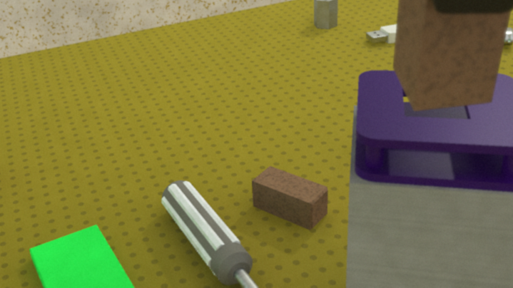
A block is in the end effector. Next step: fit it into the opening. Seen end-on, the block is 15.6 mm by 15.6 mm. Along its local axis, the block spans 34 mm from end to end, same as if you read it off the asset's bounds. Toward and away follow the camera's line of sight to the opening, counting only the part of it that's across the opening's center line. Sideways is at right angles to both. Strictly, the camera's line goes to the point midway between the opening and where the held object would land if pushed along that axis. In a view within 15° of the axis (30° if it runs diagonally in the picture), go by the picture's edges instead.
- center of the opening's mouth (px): (434, 103)
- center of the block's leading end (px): (439, 87)
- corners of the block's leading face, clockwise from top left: (398, 72), (460, 65), (484, 103), (416, 110)
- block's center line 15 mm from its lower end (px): (447, 29)
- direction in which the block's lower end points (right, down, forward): [0.15, 0.78, 0.61]
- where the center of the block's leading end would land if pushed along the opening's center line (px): (427, 199)
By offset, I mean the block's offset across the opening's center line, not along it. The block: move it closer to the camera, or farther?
Farther
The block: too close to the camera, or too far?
Too close
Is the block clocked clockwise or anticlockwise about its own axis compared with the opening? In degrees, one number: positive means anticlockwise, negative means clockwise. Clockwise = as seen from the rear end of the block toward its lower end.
15
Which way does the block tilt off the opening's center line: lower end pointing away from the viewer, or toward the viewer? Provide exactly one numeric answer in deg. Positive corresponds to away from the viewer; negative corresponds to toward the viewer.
11
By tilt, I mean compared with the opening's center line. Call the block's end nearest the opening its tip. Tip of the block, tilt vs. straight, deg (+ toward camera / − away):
-11°
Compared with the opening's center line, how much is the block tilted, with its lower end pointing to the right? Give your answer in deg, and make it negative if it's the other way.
-2
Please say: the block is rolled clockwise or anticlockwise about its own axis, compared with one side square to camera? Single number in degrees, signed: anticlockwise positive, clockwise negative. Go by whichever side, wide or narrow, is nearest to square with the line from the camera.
23
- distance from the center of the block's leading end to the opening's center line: 49.4 mm
